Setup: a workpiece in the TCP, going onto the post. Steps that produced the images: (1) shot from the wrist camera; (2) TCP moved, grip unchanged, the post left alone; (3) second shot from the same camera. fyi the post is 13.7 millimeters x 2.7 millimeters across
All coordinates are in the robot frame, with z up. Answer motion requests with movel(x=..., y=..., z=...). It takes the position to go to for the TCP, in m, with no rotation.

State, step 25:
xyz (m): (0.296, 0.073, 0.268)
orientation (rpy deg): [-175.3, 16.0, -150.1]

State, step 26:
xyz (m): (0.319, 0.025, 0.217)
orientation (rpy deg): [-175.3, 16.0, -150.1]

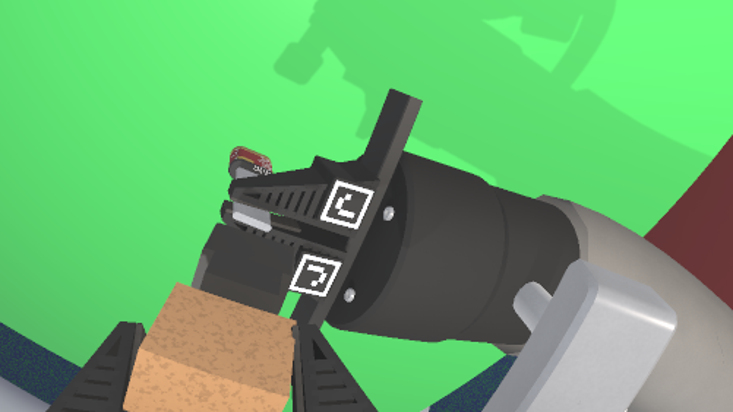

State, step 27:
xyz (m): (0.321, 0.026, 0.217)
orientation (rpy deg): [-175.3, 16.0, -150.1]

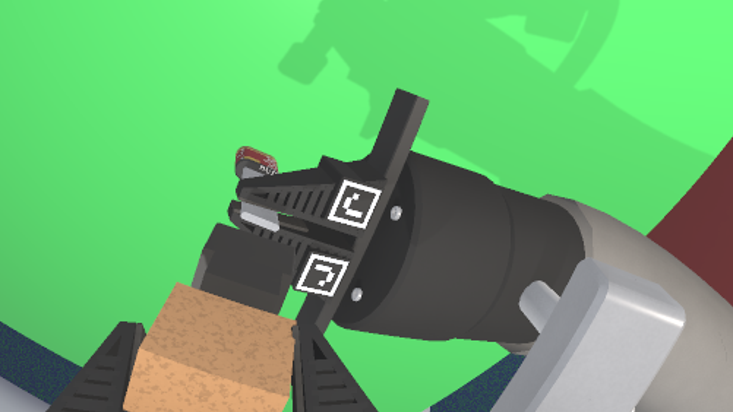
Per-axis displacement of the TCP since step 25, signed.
(0.025, -0.047, -0.051)
